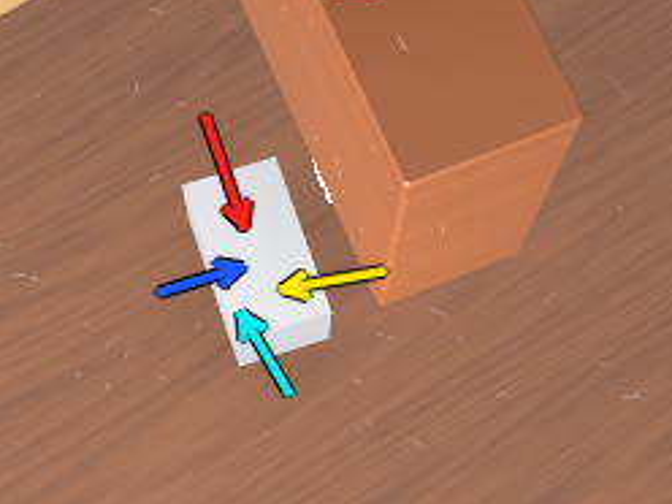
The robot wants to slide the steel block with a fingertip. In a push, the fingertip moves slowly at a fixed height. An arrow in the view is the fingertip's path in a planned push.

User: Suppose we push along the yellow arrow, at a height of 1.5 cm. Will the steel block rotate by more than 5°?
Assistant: Yes.
